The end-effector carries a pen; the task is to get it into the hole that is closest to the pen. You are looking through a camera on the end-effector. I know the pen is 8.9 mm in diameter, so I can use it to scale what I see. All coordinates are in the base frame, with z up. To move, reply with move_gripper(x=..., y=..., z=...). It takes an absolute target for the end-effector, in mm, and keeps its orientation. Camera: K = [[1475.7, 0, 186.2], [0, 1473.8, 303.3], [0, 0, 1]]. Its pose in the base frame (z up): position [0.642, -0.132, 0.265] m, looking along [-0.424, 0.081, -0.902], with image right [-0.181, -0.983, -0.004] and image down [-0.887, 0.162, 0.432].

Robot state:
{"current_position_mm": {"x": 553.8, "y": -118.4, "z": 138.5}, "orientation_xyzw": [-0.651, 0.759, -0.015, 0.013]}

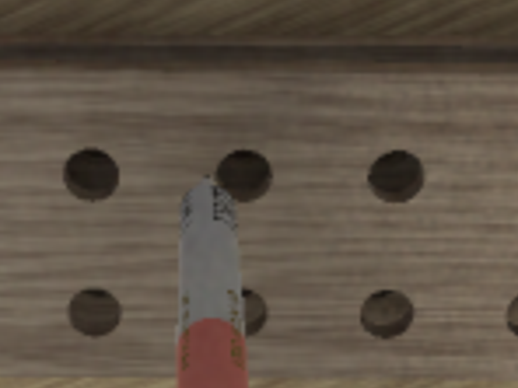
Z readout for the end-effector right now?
138.5

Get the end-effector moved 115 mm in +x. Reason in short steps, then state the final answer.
Now at {"x": 553.8, "y": -118.4, "z": 138.5}
Move by {"x": 115.0, "y": 0.0, "z": 0.0}
x: 553.8 + 115.0 = 668.8
y: -118.4 + 0.0 = -118.4
z: 138.5 + 0.0 = 138.5
Answer: move_gripper(x=668.8, y=-118.4, z=138.5)

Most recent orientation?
[-0.651, 0.759, -0.015, 0.013]
